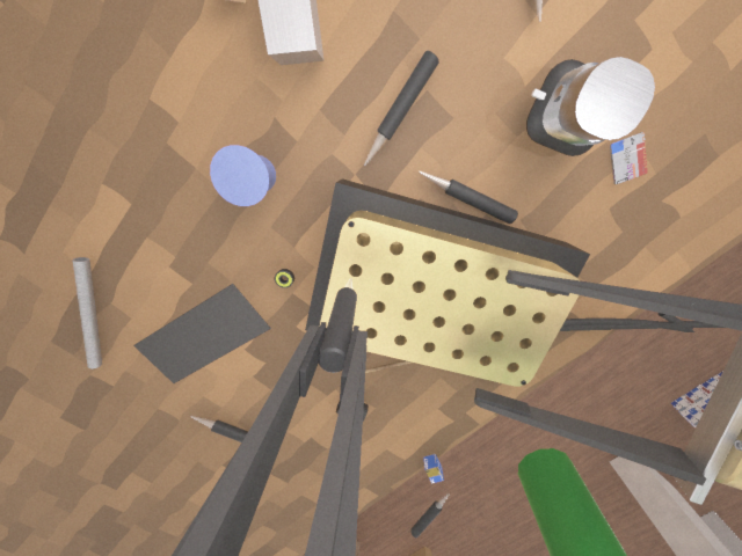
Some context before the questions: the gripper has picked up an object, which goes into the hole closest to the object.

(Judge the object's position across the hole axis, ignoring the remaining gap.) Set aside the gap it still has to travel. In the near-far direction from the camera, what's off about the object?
It's too far from the camera.
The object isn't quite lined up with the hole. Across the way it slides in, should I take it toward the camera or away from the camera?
toward
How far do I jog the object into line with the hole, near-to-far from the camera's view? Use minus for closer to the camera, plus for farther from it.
-3.9 mm
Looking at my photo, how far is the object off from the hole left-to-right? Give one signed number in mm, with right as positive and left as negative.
-1.5 mm
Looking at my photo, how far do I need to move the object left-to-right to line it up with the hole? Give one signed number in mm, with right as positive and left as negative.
+1.5 mm
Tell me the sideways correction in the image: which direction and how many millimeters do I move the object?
Right, 1.5 mm
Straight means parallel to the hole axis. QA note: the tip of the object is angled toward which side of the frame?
Left
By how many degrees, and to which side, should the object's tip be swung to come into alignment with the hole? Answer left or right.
2 degrees, right
